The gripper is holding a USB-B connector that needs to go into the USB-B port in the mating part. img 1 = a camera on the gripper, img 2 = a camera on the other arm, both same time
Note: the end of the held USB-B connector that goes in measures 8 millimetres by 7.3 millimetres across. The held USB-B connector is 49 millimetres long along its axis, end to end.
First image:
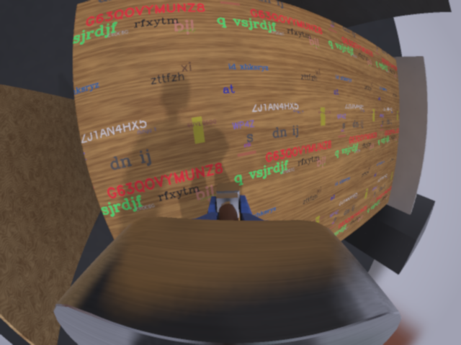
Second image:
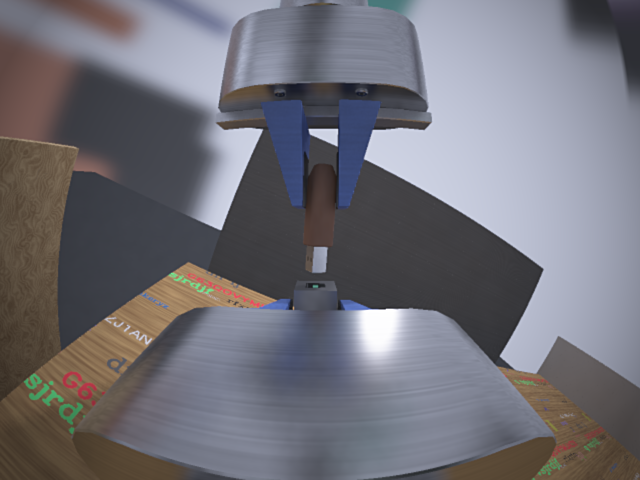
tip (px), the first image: (227, 206)
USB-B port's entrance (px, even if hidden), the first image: (227, 208)
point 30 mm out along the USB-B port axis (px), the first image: (226, 225)
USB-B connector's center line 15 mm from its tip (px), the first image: (228, 213)
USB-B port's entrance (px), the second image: (315, 285)
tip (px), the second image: (315, 271)
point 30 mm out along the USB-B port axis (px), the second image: (316, 218)
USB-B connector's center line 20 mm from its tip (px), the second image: (318, 228)
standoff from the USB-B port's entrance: 6 mm
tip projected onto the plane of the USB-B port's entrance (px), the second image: (315, 283)
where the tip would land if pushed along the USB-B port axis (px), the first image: (227, 203)
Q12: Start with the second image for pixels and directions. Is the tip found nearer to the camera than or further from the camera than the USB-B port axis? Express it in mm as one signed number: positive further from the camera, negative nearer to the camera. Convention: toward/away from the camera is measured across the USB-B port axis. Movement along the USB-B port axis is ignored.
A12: 5
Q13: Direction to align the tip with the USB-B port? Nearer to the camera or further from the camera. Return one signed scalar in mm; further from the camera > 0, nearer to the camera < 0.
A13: -5
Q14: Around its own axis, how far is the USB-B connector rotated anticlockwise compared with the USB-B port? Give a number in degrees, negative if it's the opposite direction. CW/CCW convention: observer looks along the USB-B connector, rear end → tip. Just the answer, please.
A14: 25
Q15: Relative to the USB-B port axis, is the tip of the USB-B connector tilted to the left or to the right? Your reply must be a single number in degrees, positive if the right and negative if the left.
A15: -3
